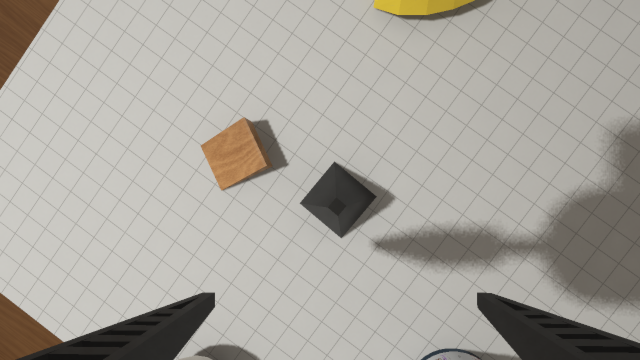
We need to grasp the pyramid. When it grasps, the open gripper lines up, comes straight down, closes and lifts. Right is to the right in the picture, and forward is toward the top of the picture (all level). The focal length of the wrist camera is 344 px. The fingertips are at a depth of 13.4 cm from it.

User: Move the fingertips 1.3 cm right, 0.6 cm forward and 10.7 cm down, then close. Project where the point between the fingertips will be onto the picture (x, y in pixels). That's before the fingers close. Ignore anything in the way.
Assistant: (360, 235)

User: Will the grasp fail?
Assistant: Yes
